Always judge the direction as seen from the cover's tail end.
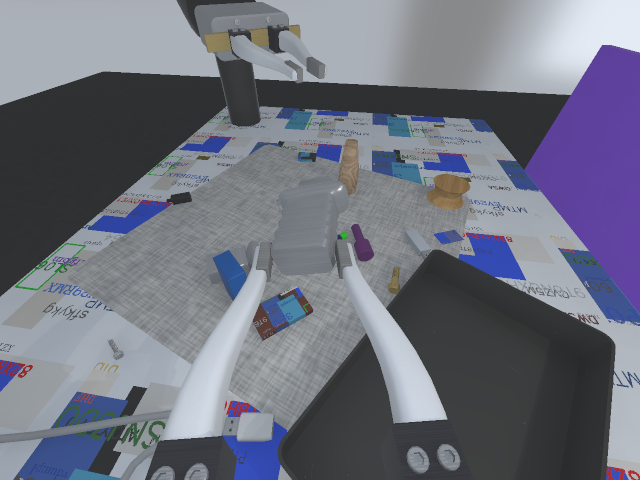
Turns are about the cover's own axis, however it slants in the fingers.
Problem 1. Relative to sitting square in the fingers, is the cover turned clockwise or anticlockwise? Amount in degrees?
Anticlockwise, 15°
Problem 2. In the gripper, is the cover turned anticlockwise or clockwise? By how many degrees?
Anticlockwise, 15°
